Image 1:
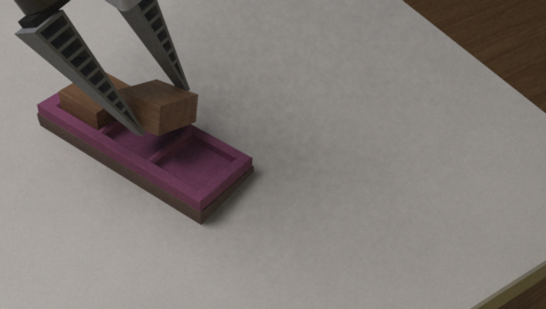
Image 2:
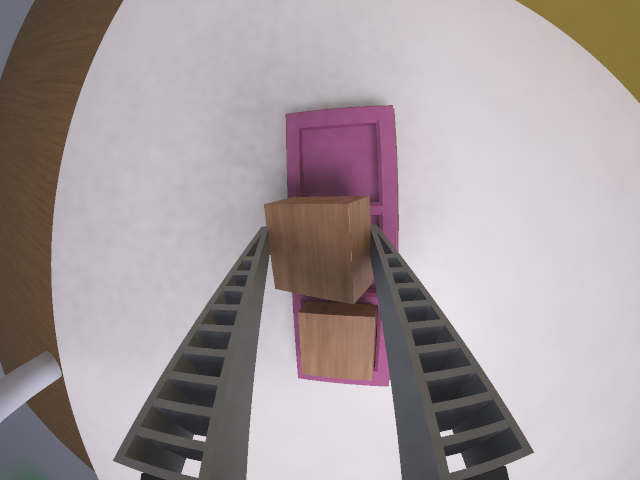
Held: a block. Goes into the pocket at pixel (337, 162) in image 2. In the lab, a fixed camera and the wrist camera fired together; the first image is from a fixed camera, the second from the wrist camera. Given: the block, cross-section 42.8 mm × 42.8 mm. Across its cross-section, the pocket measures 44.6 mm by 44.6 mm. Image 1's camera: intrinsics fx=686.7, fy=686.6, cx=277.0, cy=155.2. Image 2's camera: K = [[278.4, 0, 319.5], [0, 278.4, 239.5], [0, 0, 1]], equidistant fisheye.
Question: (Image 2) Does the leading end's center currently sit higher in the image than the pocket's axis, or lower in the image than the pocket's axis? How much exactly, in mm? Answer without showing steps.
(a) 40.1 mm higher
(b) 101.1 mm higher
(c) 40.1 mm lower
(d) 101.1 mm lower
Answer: c

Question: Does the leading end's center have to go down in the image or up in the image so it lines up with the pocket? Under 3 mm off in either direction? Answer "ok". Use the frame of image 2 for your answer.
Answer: Up

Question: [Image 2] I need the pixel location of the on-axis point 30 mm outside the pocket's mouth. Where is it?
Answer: (325, 154)

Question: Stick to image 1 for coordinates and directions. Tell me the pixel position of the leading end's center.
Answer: (156, 120)

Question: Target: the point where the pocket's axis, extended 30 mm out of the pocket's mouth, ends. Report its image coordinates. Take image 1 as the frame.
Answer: (195, 129)

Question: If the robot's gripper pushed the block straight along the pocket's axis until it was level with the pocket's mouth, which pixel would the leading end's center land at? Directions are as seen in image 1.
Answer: (157, 135)

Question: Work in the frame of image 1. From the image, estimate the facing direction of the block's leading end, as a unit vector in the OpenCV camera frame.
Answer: [-0.13, 0.90, 0.40]

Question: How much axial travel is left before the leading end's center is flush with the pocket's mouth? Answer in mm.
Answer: 15.9 mm

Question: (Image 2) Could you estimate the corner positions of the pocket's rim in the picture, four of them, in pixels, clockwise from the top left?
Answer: (297, 127), (375, 121), (378, 202), (299, 203)

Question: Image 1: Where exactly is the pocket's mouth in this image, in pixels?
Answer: (195, 159)

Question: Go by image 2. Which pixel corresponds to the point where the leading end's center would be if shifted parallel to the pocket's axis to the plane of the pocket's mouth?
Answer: (336, 234)

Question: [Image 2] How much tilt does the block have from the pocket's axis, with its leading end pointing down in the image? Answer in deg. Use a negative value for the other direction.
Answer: -8

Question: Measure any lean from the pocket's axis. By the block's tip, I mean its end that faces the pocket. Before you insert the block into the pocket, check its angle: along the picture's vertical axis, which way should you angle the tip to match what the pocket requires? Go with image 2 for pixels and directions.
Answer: Down

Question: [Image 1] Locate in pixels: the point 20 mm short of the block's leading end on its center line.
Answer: (158, 95)

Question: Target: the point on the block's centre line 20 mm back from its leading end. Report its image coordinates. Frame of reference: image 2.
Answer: (309, 250)

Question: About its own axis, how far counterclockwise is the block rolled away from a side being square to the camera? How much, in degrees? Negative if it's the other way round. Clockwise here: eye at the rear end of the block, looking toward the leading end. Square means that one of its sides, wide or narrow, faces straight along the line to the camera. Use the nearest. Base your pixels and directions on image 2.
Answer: -29

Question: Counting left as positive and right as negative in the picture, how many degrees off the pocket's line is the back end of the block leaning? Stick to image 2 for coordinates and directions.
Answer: 17°

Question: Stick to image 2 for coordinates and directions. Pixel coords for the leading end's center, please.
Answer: (331, 238)

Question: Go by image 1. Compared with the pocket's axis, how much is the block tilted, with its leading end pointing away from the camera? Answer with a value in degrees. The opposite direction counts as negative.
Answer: -18

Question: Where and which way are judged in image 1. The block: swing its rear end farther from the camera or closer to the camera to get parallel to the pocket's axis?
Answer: Closer
